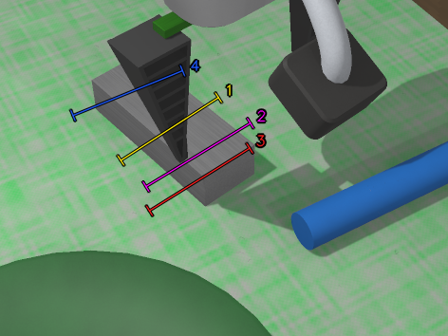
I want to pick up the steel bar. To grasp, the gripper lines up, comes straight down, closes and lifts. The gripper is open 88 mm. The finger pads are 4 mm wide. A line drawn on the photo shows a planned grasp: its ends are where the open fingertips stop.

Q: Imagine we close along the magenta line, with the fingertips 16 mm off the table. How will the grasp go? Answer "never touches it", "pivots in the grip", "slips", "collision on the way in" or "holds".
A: pivots in the grip
